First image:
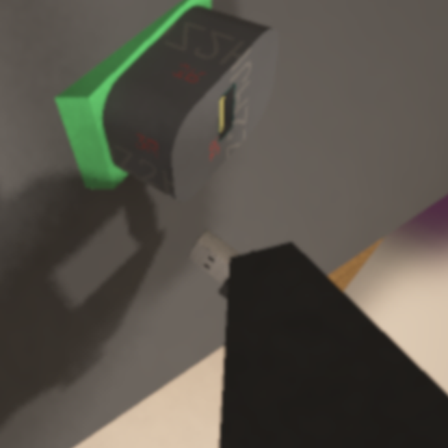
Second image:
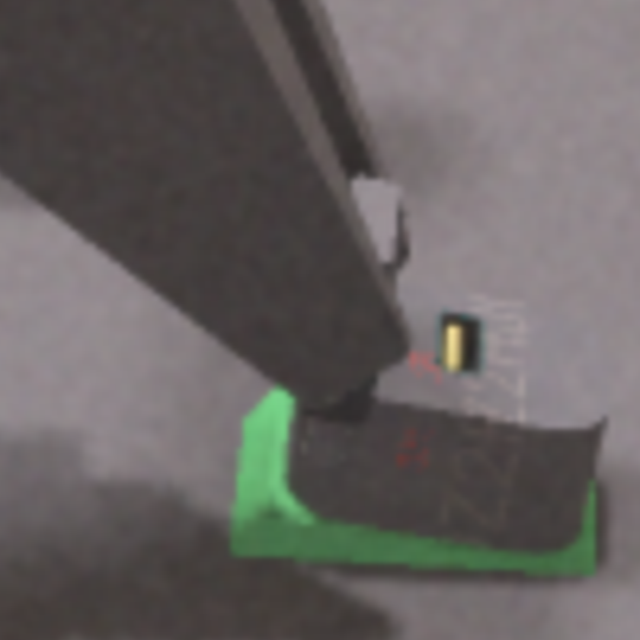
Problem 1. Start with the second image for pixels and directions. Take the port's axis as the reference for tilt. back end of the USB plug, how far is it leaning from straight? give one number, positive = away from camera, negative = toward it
-16°
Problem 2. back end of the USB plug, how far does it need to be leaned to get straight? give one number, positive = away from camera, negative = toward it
+16°
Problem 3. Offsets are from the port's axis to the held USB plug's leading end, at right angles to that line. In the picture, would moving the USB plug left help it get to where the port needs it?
No
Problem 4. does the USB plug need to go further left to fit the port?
no
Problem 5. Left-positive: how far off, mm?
14 mm
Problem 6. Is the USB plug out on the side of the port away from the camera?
No
